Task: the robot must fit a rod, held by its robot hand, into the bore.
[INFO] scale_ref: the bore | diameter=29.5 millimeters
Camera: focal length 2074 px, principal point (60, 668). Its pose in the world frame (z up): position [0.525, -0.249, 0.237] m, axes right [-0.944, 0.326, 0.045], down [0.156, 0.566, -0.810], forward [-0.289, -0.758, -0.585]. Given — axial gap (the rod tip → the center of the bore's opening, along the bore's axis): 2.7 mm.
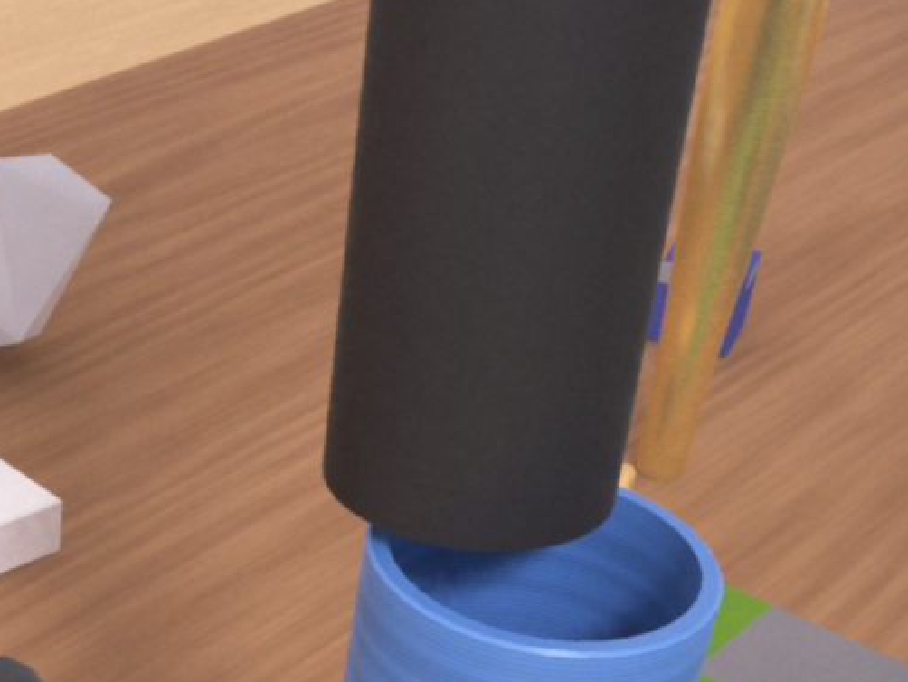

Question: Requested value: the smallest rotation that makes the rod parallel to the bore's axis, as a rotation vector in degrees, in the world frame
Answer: [-3, 0, 0]
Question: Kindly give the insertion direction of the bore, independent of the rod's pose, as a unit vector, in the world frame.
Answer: [0.00, 0.00, -1.00]
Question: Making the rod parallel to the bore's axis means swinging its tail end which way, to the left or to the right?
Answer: right
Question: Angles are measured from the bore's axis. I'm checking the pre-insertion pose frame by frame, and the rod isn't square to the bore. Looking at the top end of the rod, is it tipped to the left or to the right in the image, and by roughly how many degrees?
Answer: To the left, about 2°
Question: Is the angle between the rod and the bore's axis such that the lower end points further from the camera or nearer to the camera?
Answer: nearer
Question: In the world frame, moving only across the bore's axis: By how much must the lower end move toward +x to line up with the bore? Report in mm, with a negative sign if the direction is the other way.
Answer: -3.2
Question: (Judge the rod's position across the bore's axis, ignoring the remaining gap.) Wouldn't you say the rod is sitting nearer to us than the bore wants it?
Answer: No
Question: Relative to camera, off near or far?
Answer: Far
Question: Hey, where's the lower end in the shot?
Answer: (467, 478)
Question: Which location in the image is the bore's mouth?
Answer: (543, 551)
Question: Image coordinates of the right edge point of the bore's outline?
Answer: (702, 580)
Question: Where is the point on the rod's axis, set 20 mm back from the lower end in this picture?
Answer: (496, 285)
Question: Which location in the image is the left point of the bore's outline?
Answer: (388, 523)
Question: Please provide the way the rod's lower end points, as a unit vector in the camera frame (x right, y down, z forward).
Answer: [-0.02, 0.83, 0.55]
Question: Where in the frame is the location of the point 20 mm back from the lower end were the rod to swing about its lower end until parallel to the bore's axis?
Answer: (502, 289)
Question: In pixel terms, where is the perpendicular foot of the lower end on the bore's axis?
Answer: (548, 527)
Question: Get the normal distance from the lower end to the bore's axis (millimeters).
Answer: 10.5 mm
